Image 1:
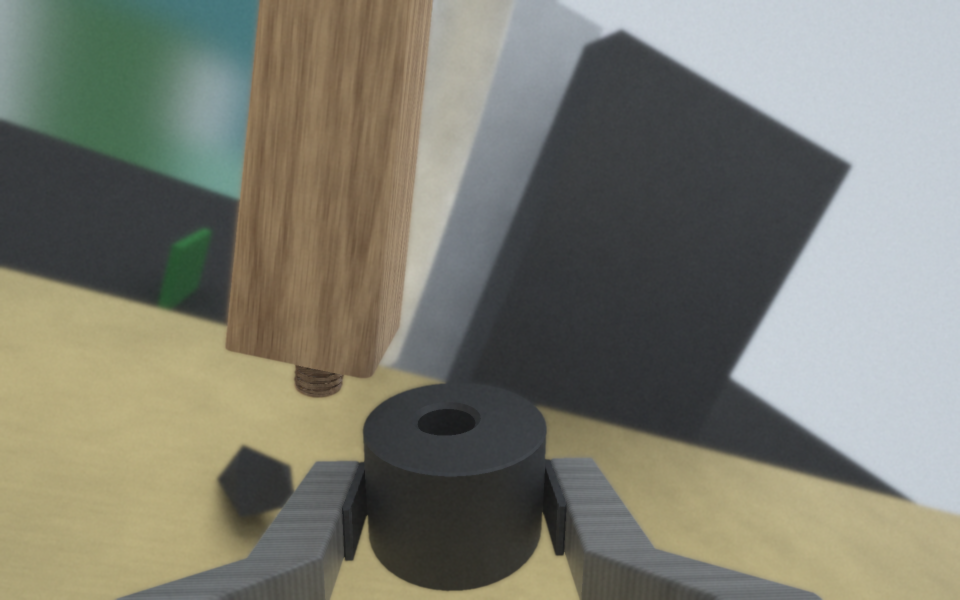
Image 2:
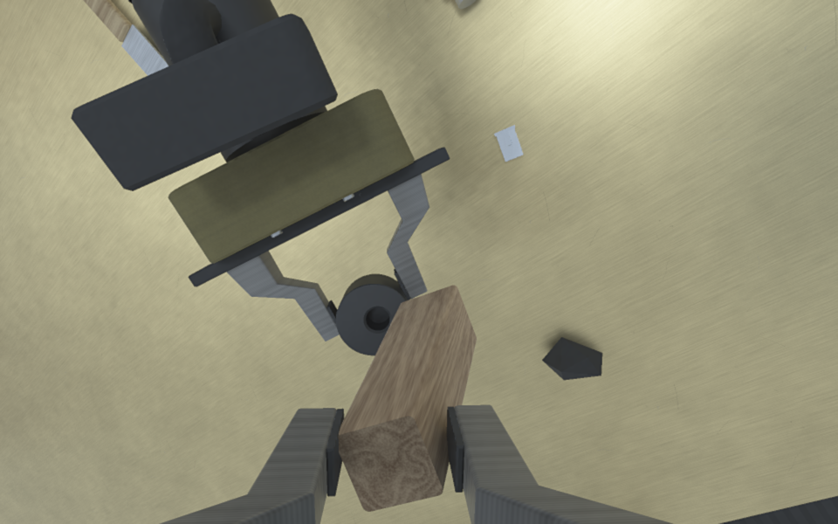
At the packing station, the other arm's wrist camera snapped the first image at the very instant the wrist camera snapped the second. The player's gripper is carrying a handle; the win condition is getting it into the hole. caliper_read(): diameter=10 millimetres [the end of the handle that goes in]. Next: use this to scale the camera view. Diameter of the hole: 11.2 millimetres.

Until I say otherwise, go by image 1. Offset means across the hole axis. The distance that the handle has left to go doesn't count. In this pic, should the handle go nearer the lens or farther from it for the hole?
Nearer

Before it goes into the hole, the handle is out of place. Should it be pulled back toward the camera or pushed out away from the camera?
Pulled back

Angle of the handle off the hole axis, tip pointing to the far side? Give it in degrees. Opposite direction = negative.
8

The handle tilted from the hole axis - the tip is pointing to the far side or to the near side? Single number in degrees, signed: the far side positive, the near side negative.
8

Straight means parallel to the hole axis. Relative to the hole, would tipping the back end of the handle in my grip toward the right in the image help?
No

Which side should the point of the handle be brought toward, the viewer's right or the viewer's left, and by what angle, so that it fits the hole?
The viewer's right, 9°
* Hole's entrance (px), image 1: [446, 417]
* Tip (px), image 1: [318, 385]
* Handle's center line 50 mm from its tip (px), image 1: [343, 140]
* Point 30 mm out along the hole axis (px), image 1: [445, 264]
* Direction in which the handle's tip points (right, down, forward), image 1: [-0.20, 0.92, 0.33]
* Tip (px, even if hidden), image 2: [440, 314]
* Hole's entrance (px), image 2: [377, 319]
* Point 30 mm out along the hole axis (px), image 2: [374, 344]
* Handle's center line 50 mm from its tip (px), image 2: [425, 357]
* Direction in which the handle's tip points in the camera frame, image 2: [0.15, -0.16, 0.97]
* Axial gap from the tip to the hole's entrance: 0.0022 m
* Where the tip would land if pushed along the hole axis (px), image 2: [440, 312]
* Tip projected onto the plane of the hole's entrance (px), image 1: [319, 395]
